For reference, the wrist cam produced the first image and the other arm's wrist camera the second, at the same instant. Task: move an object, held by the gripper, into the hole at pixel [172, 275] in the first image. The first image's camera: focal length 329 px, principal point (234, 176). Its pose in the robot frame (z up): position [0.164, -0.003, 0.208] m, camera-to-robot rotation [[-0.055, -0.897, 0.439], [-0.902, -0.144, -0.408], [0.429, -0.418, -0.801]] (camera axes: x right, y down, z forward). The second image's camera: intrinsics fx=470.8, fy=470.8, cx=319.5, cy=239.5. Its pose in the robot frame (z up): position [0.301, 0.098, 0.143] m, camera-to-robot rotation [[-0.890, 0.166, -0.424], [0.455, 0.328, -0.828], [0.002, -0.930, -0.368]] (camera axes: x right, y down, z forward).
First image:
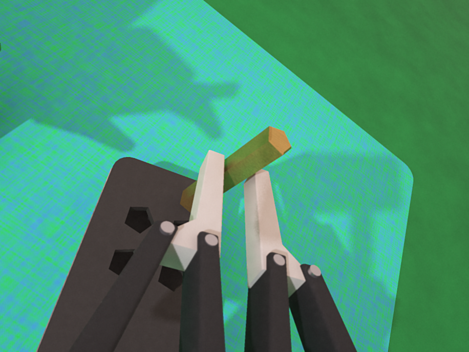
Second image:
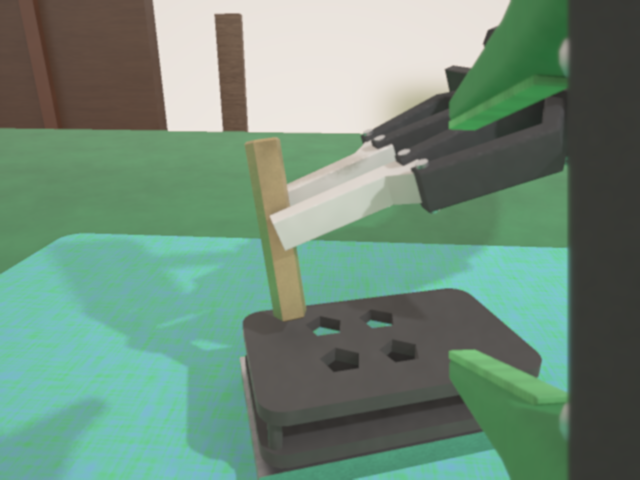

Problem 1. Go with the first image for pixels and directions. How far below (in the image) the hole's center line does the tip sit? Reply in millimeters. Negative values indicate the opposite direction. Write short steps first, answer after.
Tip at (189, 202), hole at (172, 275)
Gap along the axis ≈ 8.3 mm
Pushed straight in, it lands at (185, 207)
Its miss has a component of 69.0 px toward the top of the picture
Scale that way ≈ 1.76 px/mm
Offset = 69.0 / 1.76 = 39.2 mm
=> -39.2
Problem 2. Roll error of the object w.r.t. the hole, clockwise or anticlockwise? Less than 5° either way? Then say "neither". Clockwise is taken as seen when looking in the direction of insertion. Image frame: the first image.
neither
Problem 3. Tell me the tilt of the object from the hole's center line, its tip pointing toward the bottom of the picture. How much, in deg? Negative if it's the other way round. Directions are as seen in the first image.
+3
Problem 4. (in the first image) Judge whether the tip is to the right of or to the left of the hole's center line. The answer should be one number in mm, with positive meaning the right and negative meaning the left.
+3.9
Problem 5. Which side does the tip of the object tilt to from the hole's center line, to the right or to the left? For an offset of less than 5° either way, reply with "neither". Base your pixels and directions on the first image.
Left
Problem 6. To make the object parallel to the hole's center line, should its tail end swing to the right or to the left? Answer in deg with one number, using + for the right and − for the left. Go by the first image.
-13
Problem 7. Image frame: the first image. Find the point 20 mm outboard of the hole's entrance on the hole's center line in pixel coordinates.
(184, 267)
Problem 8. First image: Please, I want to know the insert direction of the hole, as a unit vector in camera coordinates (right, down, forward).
[-0.43, 0.42, 0.80]
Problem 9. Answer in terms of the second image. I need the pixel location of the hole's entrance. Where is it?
(377, 318)
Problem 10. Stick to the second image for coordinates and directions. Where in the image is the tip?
(291, 316)
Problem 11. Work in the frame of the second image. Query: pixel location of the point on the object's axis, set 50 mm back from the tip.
(271, 196)
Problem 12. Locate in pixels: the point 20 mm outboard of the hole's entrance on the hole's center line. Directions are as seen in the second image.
(379, 277)
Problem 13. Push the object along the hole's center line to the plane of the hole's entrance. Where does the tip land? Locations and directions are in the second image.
(291, 333)
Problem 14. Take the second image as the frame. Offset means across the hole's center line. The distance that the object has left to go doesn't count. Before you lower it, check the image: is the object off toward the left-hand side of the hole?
Yes
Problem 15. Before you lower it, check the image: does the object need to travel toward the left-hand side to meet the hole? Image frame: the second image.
No
